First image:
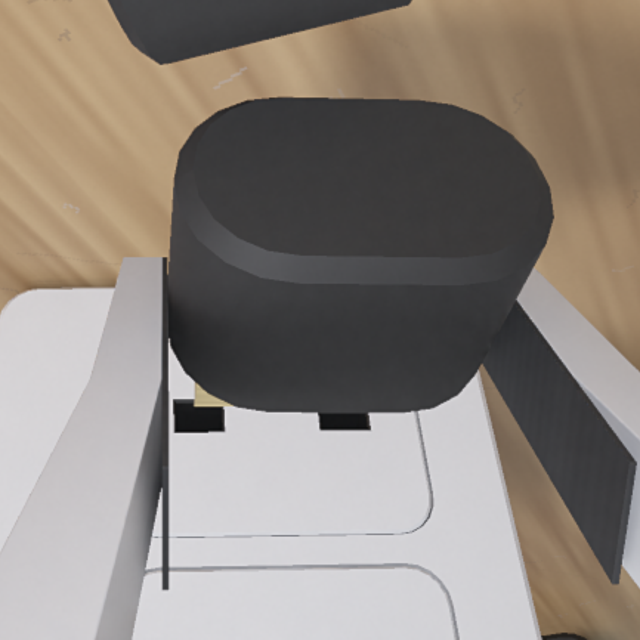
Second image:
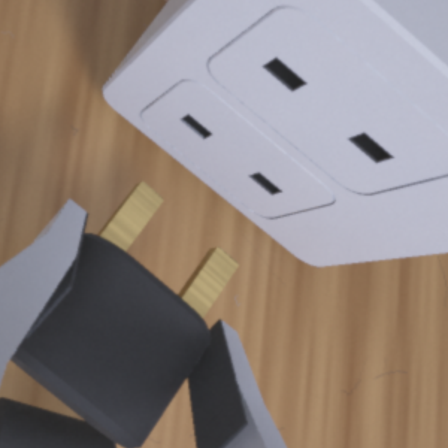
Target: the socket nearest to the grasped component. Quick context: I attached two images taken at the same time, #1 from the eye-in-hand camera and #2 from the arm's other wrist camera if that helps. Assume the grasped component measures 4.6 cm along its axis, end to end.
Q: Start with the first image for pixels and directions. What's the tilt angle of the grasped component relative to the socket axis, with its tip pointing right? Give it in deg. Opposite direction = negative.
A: -2
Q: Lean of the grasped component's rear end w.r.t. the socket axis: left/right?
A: Right
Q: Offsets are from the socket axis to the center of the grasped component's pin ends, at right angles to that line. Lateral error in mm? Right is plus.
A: 3.9 mm
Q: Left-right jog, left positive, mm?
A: 3.9 mm
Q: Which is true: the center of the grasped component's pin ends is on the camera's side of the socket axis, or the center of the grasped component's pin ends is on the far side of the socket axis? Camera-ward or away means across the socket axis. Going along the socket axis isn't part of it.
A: Camera's side
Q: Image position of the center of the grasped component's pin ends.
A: [303, 394]
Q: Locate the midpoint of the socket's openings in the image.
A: [271, 414]
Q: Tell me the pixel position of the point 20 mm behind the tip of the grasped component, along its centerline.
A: [326, 313]
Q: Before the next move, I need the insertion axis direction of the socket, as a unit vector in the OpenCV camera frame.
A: [-0.01, 0.68, 0.74]
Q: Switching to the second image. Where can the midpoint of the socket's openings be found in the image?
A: [231, 155]
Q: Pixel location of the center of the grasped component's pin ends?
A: [188, 223]
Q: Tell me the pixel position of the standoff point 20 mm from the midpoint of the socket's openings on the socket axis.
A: [187, 221]
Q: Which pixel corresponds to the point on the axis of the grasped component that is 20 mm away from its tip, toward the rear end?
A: [136, 295]
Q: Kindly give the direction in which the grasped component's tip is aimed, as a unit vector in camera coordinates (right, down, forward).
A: [0.59, -0.74, 0.32]
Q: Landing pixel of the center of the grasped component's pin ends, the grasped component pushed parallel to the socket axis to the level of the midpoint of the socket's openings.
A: [241, 142]
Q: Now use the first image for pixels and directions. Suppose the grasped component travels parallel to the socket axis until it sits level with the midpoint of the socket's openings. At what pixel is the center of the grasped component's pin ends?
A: [288, 468]
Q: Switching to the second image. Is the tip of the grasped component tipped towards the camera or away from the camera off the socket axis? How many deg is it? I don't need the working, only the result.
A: 1° away
